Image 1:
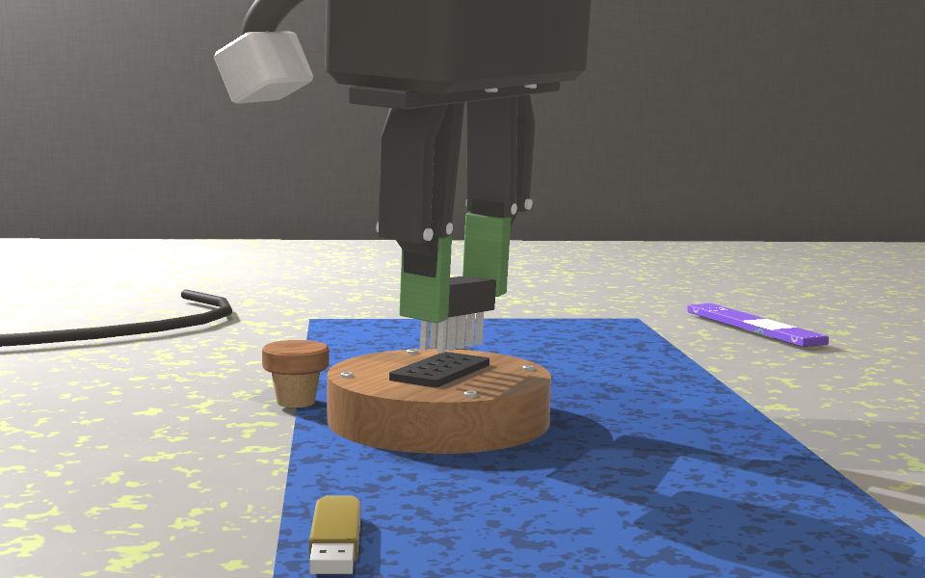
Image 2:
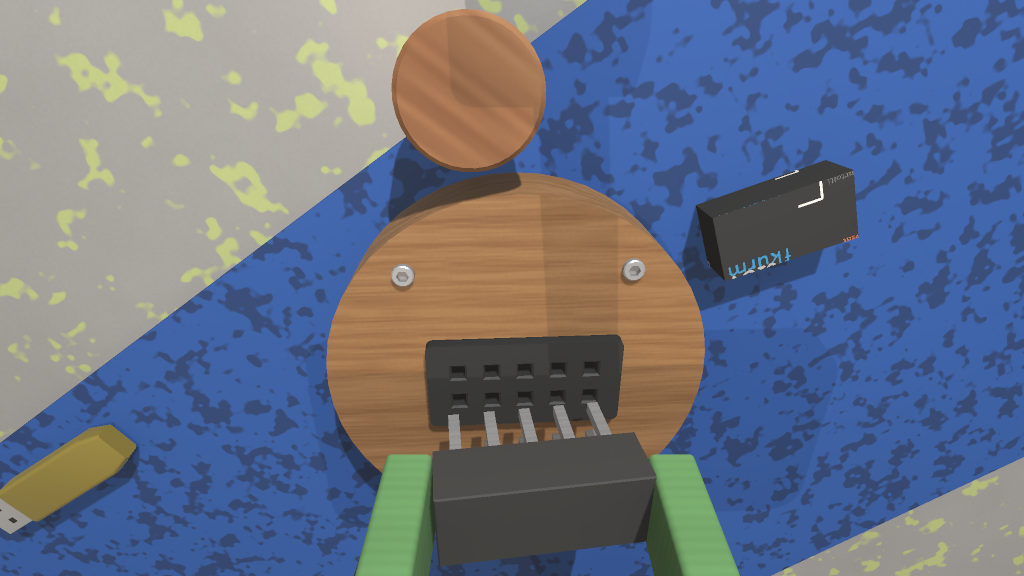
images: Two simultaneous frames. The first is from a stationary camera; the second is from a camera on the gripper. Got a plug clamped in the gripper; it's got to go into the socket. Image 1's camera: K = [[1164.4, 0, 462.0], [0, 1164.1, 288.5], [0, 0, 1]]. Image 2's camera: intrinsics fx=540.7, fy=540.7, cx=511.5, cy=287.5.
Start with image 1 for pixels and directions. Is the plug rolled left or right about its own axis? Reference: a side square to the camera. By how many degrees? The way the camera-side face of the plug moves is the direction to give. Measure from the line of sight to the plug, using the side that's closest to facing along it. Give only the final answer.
29 degrees left

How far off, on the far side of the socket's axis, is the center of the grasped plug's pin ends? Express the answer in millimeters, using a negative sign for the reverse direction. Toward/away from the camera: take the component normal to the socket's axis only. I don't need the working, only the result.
-3.5

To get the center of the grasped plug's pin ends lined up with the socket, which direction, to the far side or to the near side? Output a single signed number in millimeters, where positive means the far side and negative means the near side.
3.5

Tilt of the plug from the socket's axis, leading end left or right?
Left

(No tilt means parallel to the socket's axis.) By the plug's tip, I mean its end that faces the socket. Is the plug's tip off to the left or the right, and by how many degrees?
The left, 2°

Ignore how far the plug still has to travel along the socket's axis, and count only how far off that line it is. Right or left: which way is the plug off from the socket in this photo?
It's off to the right.

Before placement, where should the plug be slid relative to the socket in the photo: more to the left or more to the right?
It should be slid more to the left.

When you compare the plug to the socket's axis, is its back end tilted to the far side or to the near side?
Far side

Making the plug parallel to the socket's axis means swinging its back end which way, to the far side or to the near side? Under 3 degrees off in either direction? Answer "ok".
Near side

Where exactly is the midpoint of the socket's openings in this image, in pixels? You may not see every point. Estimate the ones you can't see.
(440, 365)

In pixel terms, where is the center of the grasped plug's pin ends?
(451, 346)

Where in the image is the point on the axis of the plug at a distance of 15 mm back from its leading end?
(453, 310)

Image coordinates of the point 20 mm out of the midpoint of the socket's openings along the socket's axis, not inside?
(441, 318)

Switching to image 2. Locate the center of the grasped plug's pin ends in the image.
(523, 426)

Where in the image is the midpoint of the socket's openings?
(525, 385)

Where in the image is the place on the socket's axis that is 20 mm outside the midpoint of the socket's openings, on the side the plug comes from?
(532, 441)

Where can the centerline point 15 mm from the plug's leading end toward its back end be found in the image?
(535, 473)

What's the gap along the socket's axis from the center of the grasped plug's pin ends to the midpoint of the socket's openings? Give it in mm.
8.6 mm

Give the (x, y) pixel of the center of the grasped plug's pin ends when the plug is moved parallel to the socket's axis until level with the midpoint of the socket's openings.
(521, 403)

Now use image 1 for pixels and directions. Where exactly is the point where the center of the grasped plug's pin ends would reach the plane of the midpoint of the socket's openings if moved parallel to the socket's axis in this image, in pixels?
(451, 367)
